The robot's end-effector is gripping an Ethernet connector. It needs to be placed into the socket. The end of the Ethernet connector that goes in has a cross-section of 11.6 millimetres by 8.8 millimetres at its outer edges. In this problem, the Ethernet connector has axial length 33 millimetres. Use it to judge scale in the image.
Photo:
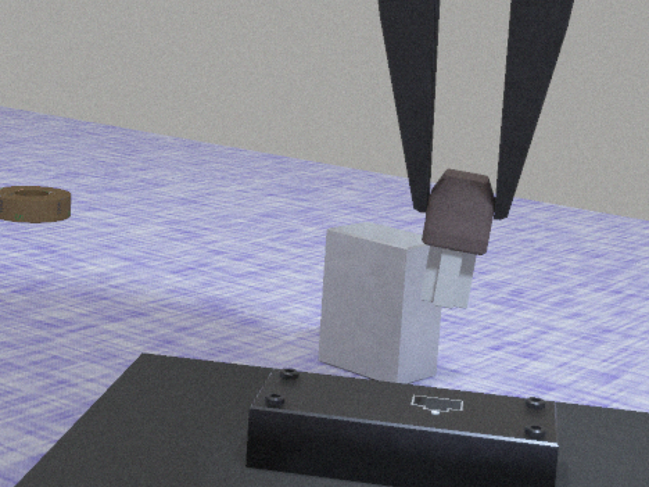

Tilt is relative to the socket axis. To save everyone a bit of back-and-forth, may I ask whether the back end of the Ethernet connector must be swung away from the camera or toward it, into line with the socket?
Away

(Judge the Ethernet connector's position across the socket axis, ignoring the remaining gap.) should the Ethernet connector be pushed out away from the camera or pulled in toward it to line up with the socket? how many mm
pushed out away from the camera, 7.2 mm

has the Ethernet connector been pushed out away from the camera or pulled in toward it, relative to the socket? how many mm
pulled in toward the camera, 7.2 mm

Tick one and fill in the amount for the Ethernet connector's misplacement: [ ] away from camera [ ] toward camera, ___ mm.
Toward camera, 7.2 mm

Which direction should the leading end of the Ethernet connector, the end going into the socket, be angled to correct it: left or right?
right
